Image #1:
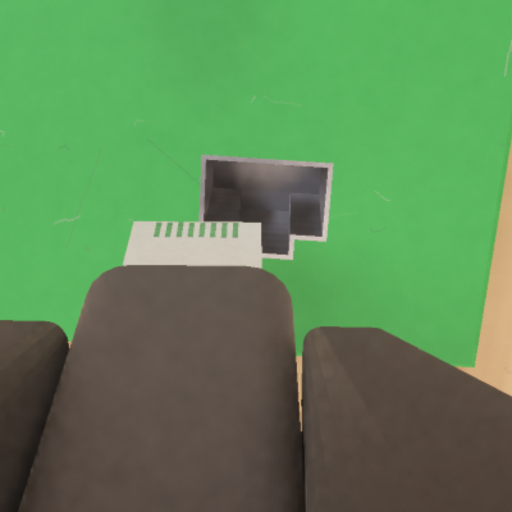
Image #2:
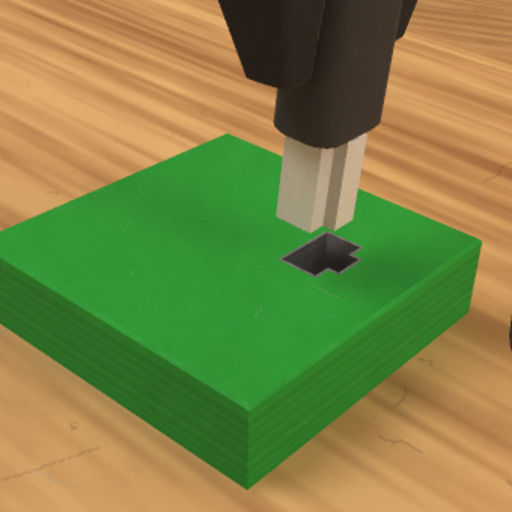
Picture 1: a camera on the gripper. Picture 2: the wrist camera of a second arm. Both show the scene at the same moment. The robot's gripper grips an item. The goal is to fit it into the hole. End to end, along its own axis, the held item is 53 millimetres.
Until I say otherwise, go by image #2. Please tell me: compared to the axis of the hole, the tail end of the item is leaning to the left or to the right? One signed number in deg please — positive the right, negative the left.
4
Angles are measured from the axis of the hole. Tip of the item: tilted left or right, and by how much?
Left by 4°
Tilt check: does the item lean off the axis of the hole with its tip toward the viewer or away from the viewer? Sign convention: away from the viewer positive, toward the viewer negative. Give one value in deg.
1
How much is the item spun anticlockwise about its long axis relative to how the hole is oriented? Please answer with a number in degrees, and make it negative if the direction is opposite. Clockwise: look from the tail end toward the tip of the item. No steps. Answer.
3
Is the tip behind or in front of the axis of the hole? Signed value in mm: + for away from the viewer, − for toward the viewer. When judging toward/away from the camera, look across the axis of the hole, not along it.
-6
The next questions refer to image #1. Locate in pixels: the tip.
(198, 254)
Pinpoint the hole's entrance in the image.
(264, 198)
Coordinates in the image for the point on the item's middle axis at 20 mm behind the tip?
(186, 355)
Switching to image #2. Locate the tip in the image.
(314, 213)
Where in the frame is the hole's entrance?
(321, 253)
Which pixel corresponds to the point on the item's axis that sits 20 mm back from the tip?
(332, 92)
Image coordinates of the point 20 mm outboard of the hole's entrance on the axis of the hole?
(329, 144)
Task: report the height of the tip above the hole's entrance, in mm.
11
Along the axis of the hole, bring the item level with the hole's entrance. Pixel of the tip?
(311, 272)
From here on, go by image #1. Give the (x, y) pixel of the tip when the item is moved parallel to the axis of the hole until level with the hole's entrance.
(206, 217)
